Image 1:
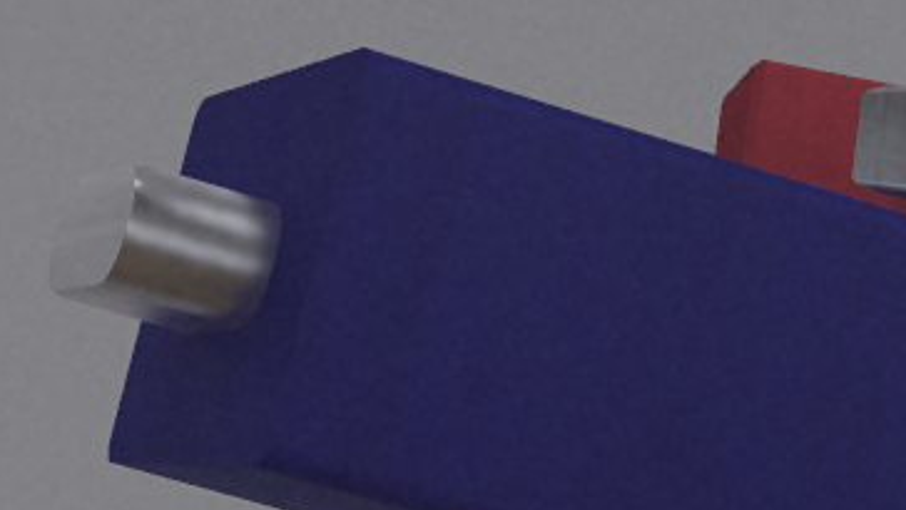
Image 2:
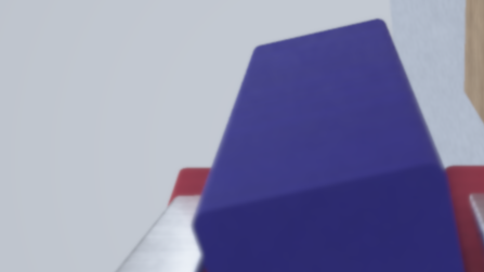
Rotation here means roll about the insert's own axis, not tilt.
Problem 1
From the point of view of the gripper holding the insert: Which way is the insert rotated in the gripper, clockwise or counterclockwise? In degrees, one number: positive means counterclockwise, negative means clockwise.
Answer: +12
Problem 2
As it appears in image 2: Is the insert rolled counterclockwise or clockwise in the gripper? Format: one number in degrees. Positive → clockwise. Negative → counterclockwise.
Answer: -12
